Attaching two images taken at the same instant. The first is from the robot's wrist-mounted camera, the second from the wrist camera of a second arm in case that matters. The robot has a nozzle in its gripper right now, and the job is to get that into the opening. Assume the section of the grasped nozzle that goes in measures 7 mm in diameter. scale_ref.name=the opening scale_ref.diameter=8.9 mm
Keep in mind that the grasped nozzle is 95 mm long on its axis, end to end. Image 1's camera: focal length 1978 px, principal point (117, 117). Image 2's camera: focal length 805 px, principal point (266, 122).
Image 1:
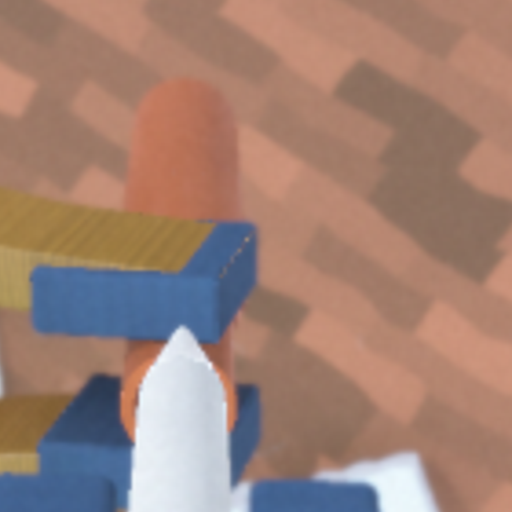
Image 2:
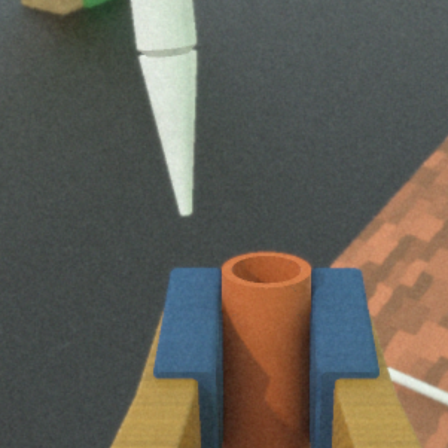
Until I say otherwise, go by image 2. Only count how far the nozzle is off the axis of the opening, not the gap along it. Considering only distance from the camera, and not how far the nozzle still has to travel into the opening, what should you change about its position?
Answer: Move it closer to the camera
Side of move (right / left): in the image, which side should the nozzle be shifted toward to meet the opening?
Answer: Right
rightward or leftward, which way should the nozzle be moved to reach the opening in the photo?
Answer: rightward
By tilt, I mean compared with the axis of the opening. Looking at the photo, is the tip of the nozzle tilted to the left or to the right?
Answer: To the right.
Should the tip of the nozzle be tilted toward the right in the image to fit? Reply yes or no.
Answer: no
